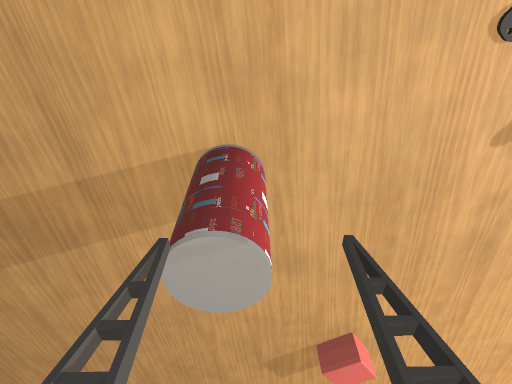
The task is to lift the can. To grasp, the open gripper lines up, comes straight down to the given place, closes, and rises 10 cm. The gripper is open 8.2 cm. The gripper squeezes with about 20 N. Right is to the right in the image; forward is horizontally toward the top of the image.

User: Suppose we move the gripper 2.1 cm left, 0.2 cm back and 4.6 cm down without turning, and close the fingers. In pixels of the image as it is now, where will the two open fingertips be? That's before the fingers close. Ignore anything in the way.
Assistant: (152, 193) and (287, 191)

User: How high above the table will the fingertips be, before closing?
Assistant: 9.1 cm

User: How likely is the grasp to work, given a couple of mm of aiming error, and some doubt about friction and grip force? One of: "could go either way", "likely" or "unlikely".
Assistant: unlikely
